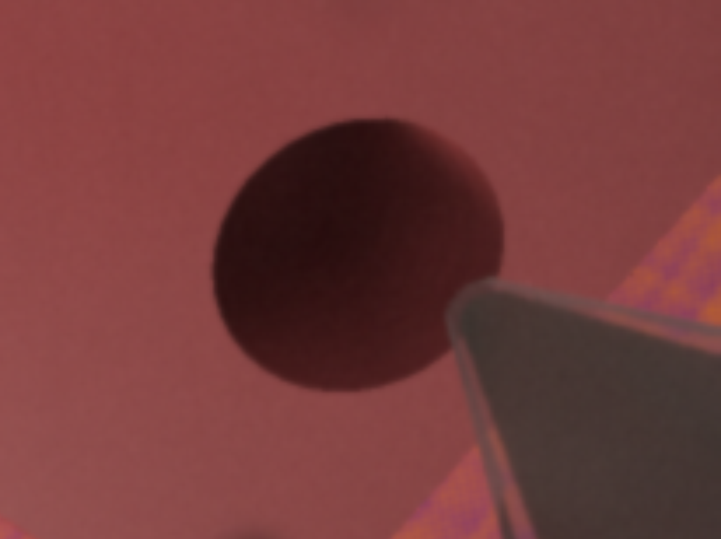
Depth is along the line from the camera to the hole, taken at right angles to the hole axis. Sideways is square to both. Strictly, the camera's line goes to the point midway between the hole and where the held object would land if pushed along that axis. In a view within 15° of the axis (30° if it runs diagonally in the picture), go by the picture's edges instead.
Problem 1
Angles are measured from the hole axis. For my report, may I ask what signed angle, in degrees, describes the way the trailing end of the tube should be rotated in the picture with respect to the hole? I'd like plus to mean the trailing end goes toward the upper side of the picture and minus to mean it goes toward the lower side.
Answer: +7°
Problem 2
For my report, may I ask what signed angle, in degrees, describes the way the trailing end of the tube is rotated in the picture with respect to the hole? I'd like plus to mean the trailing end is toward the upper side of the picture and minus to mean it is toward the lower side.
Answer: -7°
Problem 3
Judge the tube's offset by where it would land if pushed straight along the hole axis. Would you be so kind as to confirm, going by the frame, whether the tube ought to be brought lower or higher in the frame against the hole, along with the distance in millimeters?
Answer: Lower, 1.7 mm
